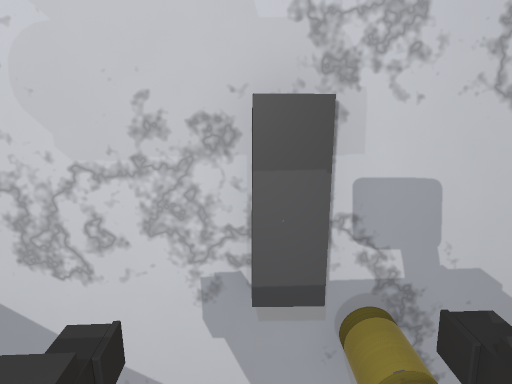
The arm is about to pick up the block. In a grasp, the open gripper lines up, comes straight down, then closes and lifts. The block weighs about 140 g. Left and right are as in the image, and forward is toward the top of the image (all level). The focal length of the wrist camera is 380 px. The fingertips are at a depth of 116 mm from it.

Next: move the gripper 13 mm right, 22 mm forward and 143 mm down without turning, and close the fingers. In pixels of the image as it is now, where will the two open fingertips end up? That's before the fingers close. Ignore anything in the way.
(208, 178) and (353, 174)

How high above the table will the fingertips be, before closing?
5 mm

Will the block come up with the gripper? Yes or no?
Yes

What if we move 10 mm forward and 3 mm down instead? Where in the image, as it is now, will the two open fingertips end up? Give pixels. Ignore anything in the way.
(124, 306) and (435, 296)

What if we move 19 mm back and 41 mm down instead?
(157, 322) and (384, 314)

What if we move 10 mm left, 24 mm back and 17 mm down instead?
(116, 372) and (381, 362)
